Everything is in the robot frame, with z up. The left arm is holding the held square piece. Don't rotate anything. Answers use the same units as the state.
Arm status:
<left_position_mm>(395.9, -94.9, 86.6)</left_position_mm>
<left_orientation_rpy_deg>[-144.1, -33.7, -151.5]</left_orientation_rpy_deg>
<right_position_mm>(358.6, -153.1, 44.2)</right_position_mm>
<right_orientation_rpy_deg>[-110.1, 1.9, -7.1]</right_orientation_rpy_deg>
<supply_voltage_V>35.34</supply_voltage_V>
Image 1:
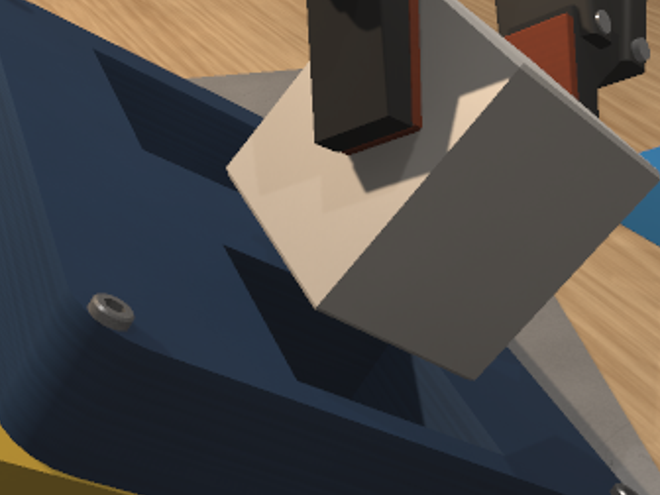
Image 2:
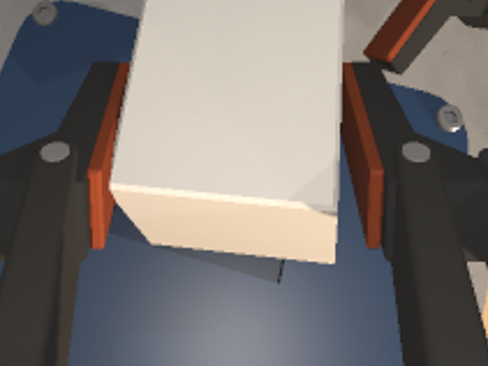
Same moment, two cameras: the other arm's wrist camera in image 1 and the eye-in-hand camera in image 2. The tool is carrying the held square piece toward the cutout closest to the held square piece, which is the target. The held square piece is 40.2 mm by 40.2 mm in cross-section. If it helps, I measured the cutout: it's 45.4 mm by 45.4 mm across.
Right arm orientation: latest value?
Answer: [-110.1, 1.9, -7.1]
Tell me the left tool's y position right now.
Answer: -94.9
